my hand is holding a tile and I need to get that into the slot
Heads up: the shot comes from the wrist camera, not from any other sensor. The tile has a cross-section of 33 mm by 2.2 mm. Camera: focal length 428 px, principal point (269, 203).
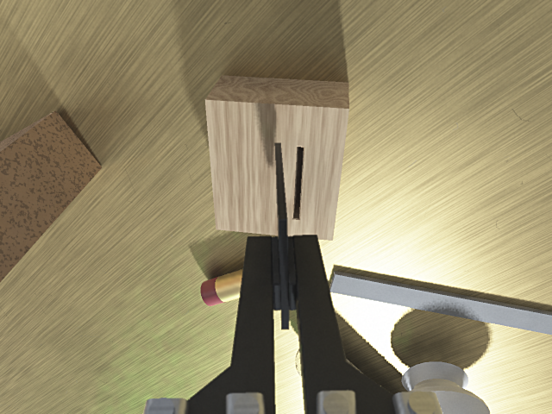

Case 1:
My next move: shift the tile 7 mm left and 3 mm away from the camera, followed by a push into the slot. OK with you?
No. That move goes the wrong way. Tilt the tile's tail end 6.5° left and 11.5° away from the camera, pivoting on its tip. Turn it 3.2° clockwise, as seen from its tail end. Move the tile 7 mm right and 3 mm away from the camera. Then slide it straight in.
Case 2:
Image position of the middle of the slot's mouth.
(298, 185)
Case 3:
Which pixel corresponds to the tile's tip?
(279, 185)
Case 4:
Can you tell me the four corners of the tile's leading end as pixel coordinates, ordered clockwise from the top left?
(274, 142), (280, 142), (282, 223), (277, 223)
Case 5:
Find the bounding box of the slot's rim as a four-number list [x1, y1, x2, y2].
[293, 147, 303, 219]
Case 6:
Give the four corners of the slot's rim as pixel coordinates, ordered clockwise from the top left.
(296, 147), (303, 147), (299, 219), (293, 218)
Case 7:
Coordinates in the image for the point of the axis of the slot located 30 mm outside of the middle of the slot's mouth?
(290, 233)
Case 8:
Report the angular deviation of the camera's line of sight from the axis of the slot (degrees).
33.3
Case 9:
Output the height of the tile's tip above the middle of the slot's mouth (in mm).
6
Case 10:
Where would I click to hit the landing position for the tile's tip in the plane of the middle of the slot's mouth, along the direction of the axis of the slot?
(281, 176)
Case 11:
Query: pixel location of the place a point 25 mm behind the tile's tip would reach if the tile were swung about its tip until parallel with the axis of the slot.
(269, 226)
